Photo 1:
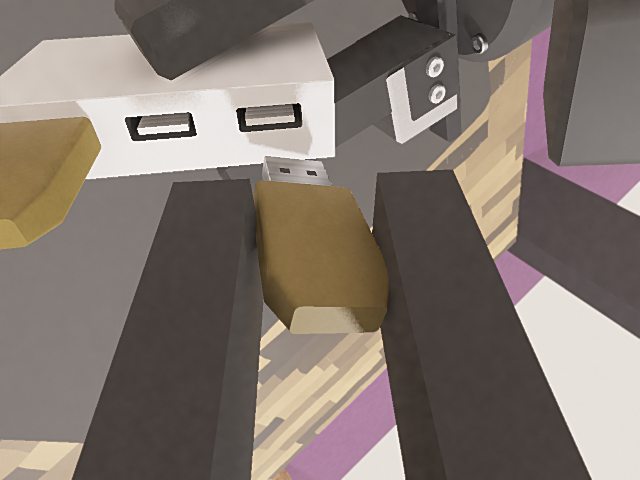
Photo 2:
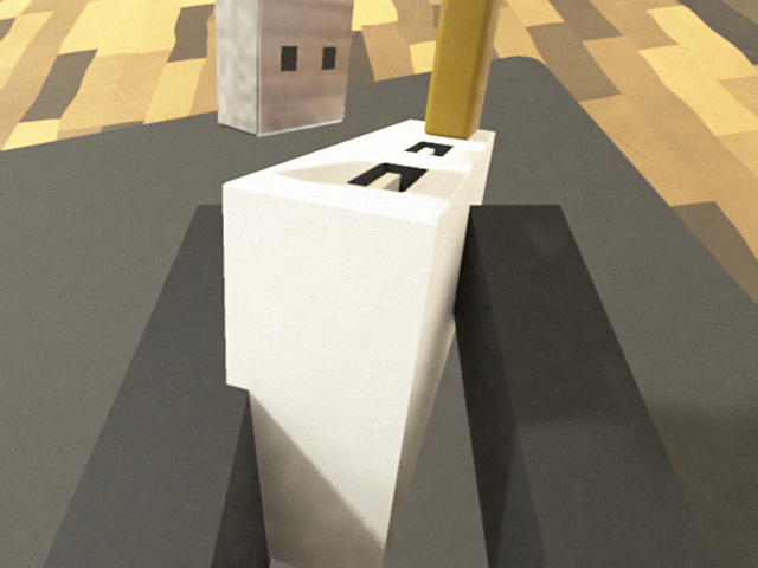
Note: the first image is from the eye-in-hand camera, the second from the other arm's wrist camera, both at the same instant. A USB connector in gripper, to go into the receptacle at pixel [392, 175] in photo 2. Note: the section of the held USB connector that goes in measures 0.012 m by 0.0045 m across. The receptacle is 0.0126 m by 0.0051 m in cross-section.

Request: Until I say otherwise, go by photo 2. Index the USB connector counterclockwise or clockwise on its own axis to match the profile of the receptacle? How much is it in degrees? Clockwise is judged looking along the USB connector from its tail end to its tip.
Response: Counterclockwise, 15°
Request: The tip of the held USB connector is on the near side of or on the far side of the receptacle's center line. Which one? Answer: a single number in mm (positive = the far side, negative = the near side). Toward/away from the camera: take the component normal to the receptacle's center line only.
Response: -0.1
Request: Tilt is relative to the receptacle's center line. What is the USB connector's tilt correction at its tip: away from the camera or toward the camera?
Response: The tip needs 5° toward the camera.
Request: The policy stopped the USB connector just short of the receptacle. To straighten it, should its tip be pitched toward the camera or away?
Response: Its tip should be pitched toward the camera.
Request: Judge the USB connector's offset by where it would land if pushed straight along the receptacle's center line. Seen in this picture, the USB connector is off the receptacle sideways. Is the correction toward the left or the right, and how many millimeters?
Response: Toward the right, 10.0 mm
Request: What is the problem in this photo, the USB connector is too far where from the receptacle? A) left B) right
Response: A
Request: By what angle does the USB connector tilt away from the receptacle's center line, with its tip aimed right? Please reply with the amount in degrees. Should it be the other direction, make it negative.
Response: -1
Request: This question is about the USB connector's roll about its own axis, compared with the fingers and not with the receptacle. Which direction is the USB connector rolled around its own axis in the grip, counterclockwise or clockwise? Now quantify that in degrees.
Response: Clockwise, 14°
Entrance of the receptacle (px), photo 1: (269, 118)
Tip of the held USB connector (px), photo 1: (291, 167)
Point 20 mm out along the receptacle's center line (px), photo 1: (274, 173)
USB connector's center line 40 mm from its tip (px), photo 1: (337, 313)
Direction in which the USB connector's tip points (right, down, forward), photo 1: [-0.20, -0.61, 0.76]
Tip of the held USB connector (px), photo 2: (286, 123)
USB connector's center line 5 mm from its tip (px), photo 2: (288, 62)
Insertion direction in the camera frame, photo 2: [-0.11, 0.91, 0.41]
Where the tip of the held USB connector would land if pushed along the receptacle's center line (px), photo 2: (284, 165)
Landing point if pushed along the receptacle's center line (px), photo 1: (290, 158)
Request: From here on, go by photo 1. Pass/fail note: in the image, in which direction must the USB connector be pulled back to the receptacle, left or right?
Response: Left
